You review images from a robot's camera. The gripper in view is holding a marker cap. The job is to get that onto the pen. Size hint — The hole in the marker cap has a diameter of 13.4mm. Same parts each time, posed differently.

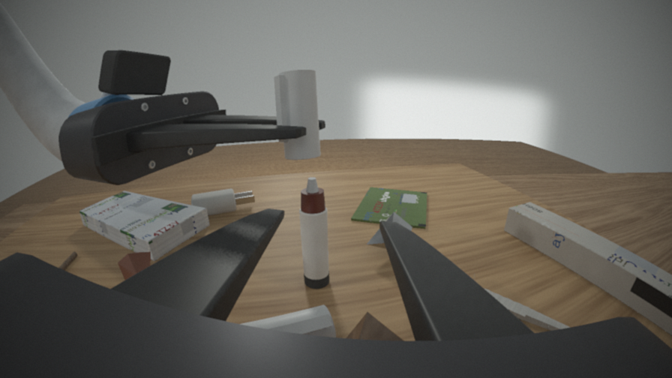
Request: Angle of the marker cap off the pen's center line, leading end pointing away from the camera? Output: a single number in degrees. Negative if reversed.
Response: -4
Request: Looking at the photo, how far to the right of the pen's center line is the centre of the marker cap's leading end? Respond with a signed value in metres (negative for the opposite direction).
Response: -0.004
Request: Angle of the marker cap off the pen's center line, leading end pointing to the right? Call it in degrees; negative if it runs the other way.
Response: +2
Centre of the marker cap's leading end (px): (302, 156)
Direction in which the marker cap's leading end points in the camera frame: [0.05, 0.95, 0.29]

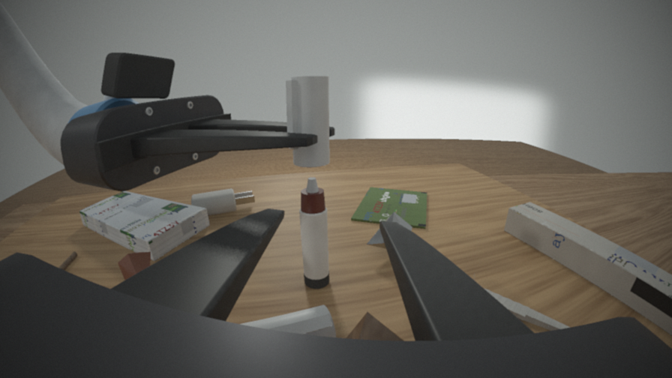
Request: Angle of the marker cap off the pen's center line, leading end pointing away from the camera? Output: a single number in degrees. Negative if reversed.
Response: 0
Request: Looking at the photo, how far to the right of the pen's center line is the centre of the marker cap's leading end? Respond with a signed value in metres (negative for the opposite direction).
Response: 0.000
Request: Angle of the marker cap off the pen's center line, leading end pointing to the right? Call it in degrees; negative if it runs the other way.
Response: 0
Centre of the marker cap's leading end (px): (311, 163)
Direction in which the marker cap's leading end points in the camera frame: [0.00, 0.94, 0.35]

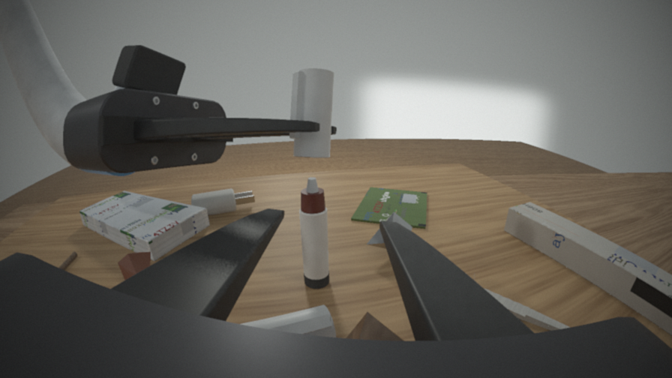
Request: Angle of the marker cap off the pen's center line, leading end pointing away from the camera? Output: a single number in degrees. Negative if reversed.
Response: -10
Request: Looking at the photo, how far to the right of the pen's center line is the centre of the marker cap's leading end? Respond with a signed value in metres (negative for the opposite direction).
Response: 0.000
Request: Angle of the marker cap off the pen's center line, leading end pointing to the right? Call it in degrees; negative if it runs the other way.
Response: -4
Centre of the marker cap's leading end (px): (311, 156)
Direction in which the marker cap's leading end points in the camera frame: [-0.05, 0.98, 0.18]

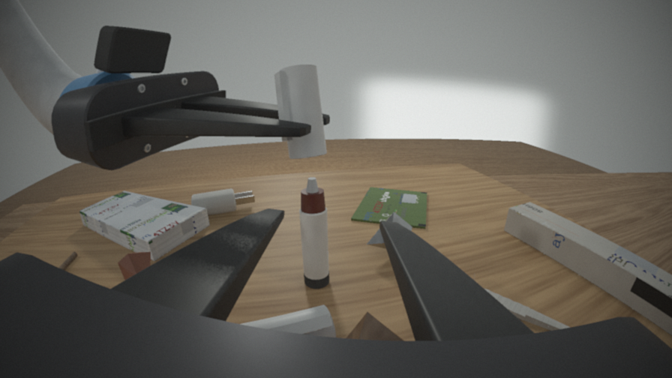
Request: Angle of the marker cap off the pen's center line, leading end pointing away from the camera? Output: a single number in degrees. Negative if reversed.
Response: -8
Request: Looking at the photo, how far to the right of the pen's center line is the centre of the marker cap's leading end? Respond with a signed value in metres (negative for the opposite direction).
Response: -0.001
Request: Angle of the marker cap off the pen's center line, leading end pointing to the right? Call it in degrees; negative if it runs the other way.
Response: +5
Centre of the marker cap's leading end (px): (308, 156)
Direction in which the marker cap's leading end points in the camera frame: [0.11, 0.97, 0.23]

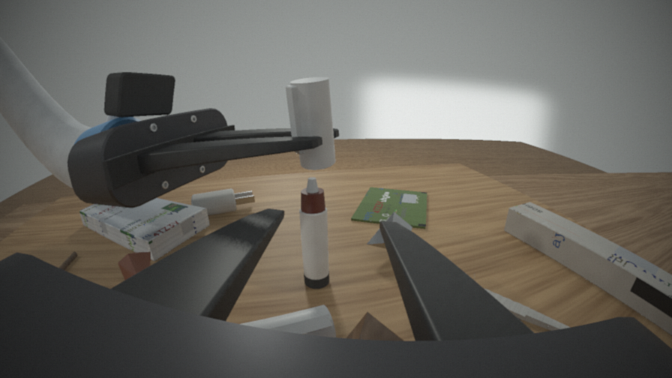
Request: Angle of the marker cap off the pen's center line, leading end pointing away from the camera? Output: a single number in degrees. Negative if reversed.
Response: +10
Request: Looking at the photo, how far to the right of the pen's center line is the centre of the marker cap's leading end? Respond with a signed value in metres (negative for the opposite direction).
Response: +0.003
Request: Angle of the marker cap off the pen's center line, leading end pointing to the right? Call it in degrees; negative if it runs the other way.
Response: +5
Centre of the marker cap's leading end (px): (318, 162)
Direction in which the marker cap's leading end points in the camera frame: [0.06, 0.86, 0.51]

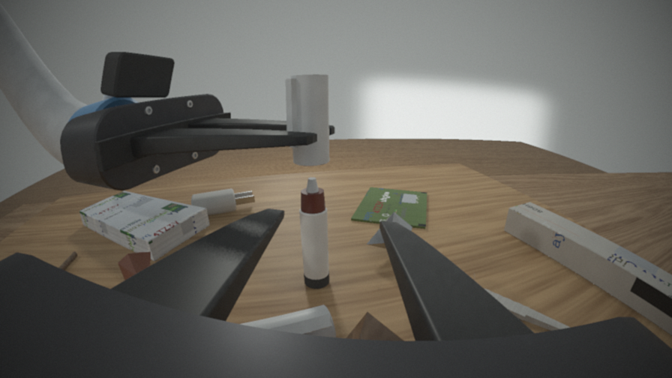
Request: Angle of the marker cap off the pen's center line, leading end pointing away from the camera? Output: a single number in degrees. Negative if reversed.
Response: 0
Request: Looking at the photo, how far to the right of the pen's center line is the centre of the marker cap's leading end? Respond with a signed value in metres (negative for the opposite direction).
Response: 0.000
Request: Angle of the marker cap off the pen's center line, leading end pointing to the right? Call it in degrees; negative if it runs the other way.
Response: 0
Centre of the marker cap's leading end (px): (311, 161)
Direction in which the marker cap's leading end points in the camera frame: [0.00, 0.94, 0.35]

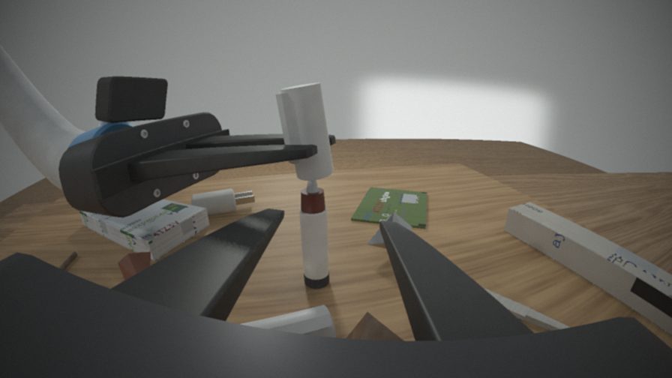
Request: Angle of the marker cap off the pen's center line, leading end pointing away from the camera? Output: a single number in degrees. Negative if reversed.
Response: +4
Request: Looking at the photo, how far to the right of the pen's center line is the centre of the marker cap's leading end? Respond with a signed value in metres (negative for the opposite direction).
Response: +0.002
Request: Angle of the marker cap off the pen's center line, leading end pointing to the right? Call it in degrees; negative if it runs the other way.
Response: +8
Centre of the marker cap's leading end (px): (315, 173)
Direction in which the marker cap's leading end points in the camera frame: [0.13, 0.89, 0.43]

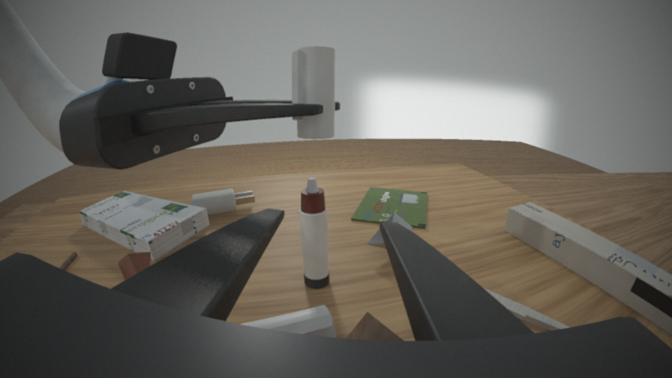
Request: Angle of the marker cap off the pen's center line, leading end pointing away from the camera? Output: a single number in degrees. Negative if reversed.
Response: -2
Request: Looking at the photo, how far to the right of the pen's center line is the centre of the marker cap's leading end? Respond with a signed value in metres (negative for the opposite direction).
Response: +0.002
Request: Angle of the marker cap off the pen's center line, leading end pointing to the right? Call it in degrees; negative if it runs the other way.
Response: -1
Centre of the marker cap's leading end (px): (315, 136)
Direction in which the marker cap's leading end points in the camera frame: [-0.01, 0.95, 0.32]
